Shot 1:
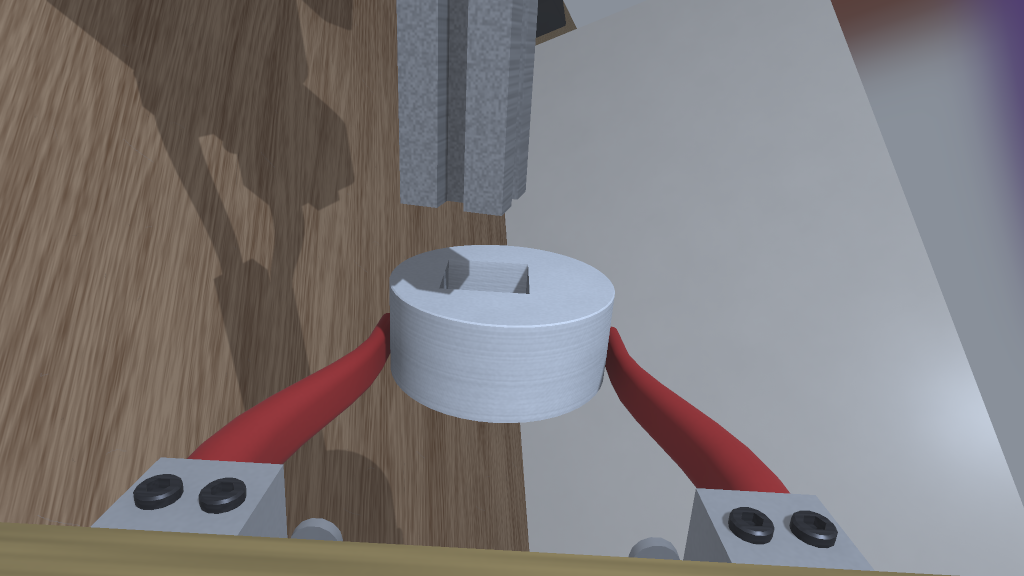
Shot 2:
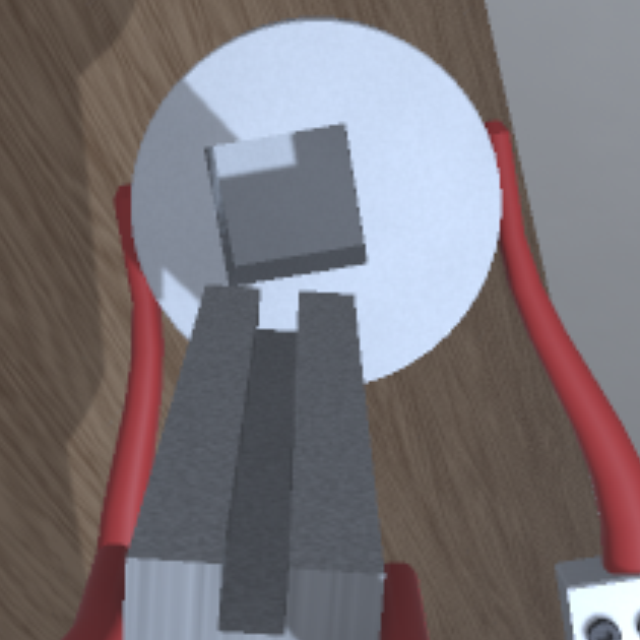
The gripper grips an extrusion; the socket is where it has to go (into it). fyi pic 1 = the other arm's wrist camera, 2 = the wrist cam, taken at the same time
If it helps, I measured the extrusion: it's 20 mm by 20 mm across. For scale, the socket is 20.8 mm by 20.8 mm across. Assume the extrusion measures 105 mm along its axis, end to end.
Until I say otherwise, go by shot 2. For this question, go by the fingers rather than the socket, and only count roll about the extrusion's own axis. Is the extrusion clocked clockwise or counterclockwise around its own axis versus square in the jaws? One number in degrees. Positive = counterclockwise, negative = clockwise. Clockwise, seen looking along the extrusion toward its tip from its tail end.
0
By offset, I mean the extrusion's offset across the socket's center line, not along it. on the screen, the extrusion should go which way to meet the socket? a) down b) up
b
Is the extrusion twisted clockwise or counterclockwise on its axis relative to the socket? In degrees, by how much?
Clockwise, 13°
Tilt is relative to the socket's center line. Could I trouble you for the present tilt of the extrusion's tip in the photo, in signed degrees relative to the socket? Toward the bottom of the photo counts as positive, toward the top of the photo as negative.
-2°
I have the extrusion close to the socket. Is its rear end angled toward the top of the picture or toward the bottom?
Bottom
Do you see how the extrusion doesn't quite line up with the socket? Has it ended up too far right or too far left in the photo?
It's ended up too far left.
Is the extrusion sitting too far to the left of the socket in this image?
Yes
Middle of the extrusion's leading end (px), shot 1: [466, 197]
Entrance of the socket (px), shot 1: [486, 275]
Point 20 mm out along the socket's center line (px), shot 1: [490, 195]
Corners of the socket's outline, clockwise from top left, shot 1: [448, 259], [528, 264], [529, 293], [439, 288]
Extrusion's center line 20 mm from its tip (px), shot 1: [469, 93]
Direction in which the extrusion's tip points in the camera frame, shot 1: [-0.05, 0.92, 0.38]
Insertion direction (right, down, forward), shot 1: [-0.06, 0.93, 0.35]
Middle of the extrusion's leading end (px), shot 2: [275, 361]
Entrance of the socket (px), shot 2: [286, 206]
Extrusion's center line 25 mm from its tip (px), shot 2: [271, 411]
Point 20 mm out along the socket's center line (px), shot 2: [284, 224]
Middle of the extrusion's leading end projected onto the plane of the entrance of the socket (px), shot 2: [278, 329]
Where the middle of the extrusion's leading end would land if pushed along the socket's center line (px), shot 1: [462, 302]
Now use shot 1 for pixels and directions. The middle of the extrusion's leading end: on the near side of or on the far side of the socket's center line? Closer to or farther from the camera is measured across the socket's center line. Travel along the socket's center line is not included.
Near side
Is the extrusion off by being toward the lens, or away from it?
Toward the lens, 17.6 mm.
